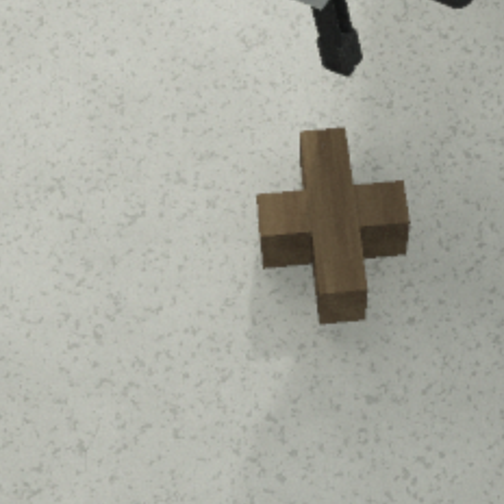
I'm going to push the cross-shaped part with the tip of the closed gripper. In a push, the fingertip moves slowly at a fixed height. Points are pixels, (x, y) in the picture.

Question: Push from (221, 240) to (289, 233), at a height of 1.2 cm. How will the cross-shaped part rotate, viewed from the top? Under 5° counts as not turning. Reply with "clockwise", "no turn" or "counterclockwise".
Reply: no turn
